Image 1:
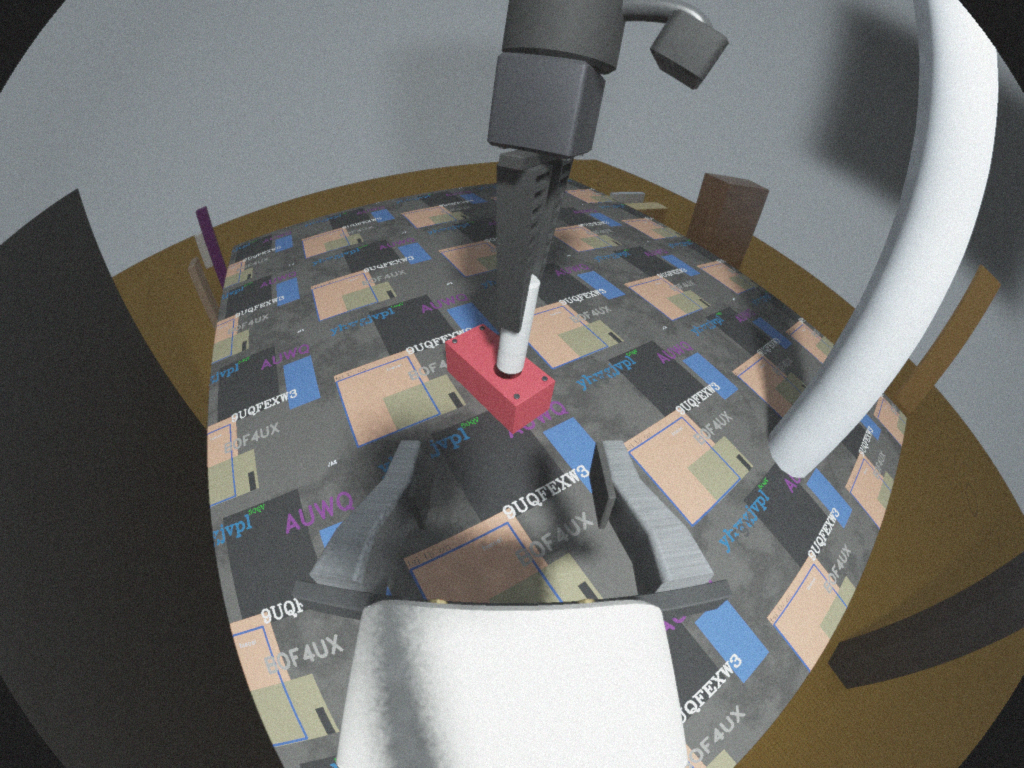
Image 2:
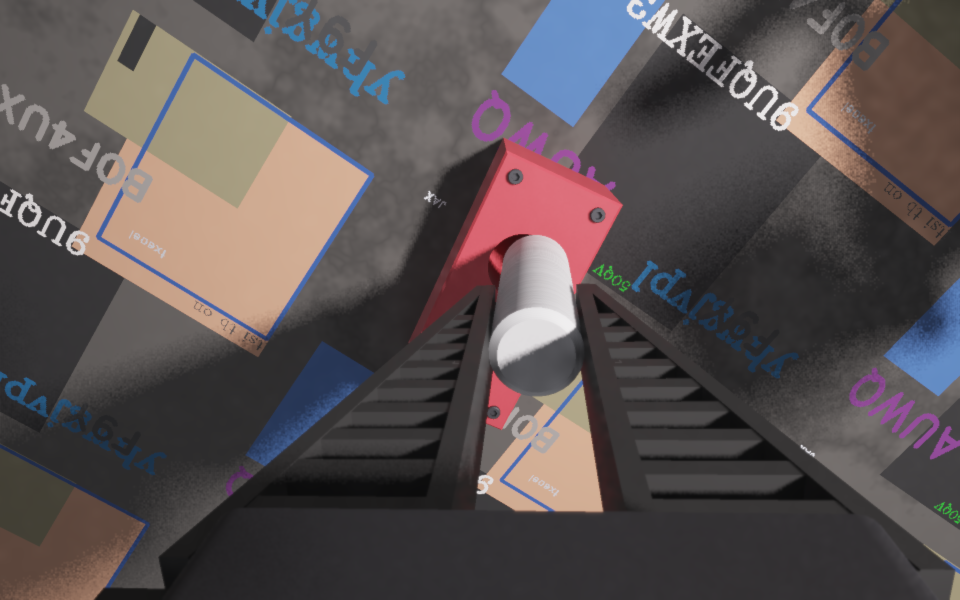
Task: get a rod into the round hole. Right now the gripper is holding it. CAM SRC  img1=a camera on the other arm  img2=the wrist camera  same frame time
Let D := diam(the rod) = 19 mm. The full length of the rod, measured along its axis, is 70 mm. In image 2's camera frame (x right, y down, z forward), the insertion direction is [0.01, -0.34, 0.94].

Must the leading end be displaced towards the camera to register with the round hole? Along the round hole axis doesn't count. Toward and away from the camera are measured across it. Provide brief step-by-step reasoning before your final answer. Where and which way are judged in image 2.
Image 2: leading end at (535, 265), round hole at (522, 267)
Image 1: leading end at (509, 366), round hole at (507, 368)
Let g be the gap along the axis, d the offset away from image 2's camera, and s the offset to the right in image 2
s ≈ 3.8 mm
In image 2 it looks 0.1 mm out along the axis: 0.3 g + 0.95 d - 0.03 s = 0.1
In image 1 it looks 1.9 mm out along the axis: 0.71 g + 0.1 d - 0.69 s = 1.9
Solving: g = 6.6 mm, d = -1.9 mm
So: No
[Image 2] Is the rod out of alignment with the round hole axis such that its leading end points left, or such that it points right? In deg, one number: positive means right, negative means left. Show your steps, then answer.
Leading end at (535, 265)
50 mm back along its center line: (536, 323)
If it were straight, that would be at (550, 330)
The difference has a component of 13.0 px left
At about 4.5 px/mm, that's 13.0 / 4.5 = 2.9 mm
Its rear end leans asin(2.9 / 50) = 3° that way, so its leading end points right
So: 3
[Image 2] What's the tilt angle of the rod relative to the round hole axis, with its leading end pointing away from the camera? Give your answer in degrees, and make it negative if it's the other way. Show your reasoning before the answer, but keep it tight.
If it were straight, the rod would be seen about 17° from end-on
It's seen about 15° from end-on
Its rear end leans 17 - 15 = 2° towards the camera, so its leading end points away from the camera
So: 2
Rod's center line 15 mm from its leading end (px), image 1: (512, 349)
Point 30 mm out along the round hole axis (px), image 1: (510, 336)
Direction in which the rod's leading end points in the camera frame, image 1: [-0.13, 0.71, 0.69]
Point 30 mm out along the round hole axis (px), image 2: (528, 301)
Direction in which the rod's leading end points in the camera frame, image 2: [0.07, -0.30, 0.95]
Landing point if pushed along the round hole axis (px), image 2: (533, 259)
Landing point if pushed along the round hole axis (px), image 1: (509, 373)
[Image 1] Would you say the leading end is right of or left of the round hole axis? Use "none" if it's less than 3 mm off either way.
none
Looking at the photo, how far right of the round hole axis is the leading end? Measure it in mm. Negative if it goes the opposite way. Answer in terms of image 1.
1.3
